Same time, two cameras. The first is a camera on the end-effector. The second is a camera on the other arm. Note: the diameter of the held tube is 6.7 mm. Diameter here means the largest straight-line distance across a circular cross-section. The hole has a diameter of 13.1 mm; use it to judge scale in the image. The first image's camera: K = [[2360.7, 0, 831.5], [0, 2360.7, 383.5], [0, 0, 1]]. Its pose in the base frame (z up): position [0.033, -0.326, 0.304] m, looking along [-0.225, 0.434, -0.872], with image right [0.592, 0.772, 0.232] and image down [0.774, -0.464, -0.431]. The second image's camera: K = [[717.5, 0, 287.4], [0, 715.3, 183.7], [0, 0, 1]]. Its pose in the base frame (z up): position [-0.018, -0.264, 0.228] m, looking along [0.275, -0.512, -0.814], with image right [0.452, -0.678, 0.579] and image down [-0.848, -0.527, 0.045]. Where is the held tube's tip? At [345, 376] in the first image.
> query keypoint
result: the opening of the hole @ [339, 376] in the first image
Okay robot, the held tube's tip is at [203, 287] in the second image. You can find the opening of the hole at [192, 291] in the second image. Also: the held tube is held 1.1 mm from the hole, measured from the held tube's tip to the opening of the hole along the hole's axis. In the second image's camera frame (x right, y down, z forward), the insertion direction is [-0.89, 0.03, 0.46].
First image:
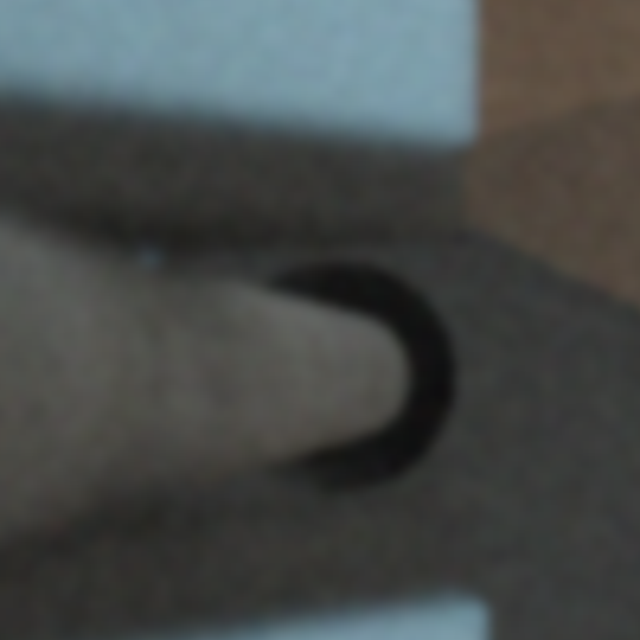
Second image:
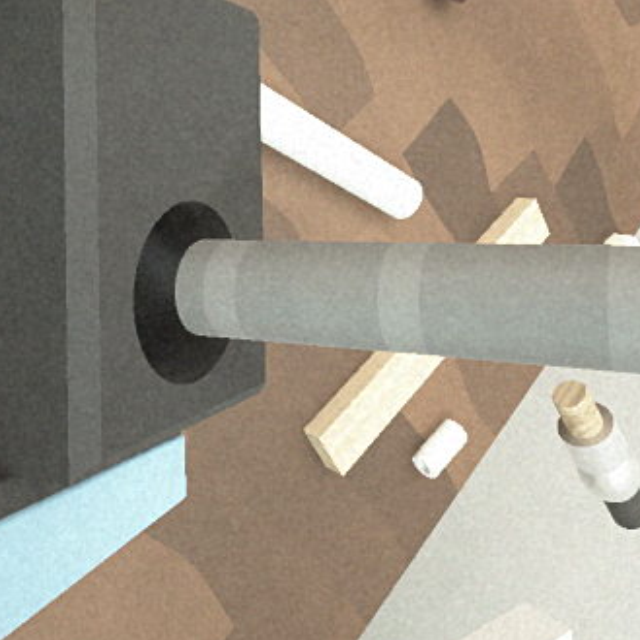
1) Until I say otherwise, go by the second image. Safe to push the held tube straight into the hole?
Yes. It's lined up and straight, so slide it straight in.
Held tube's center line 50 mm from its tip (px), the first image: [210, 379]
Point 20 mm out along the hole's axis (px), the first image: [299, 379]
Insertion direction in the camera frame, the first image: [-0.11, -0.01, 0.99]
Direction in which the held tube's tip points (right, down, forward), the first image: [-0.11, 0.00, 0.99]
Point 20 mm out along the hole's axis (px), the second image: [472, 305]
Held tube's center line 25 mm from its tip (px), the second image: [583, 306]
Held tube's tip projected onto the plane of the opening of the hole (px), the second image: [191, 286]
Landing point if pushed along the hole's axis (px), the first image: [347, 376]
